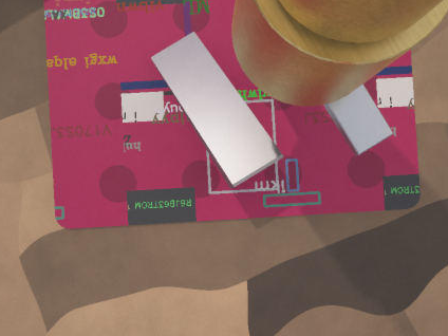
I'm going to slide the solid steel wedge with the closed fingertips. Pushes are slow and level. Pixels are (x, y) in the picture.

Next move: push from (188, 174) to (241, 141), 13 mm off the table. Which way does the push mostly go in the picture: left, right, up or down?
right

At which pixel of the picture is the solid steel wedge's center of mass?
(224, 125)

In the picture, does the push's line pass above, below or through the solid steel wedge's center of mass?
Below it

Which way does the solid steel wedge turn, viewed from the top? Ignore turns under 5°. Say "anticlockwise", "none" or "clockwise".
anticlockwise
